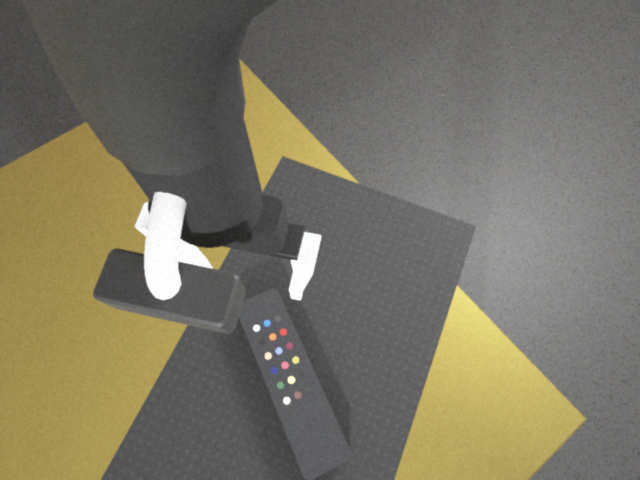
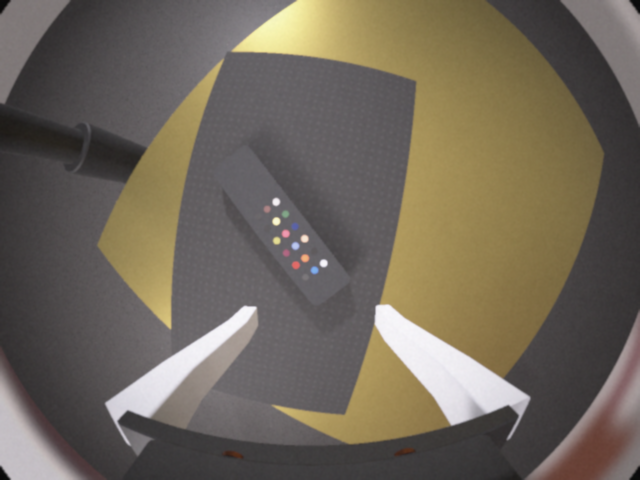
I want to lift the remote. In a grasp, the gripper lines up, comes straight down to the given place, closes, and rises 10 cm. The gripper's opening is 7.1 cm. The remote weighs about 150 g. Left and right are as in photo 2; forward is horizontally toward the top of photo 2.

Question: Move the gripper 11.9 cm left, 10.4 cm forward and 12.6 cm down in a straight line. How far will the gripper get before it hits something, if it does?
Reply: About 18.3 cm
